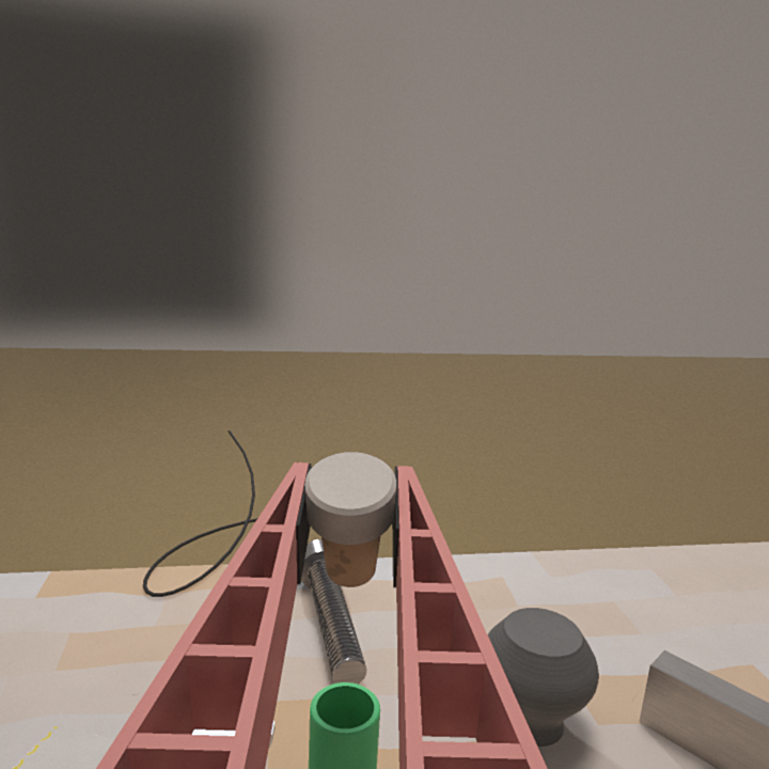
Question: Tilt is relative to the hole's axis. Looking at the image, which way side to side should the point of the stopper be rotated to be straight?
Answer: Left
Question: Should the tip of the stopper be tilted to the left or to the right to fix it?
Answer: The tip should be tilted to the left.
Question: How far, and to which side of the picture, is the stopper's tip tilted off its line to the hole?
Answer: 1.8° to the right
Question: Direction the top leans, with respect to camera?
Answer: Toward the camera.
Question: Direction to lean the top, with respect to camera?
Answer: Away from the camera.
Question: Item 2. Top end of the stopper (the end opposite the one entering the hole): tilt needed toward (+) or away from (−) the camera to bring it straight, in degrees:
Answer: -18.6°
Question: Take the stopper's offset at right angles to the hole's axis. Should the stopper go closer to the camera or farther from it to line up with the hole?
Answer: Closer
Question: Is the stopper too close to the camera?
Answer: No.
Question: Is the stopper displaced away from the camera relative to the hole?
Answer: Yes
